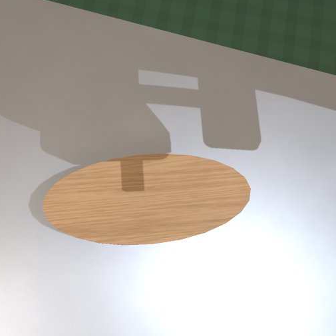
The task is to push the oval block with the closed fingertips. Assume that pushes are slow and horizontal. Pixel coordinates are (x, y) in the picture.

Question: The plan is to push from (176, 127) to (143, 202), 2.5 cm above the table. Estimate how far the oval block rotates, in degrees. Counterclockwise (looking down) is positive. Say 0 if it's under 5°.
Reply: 0
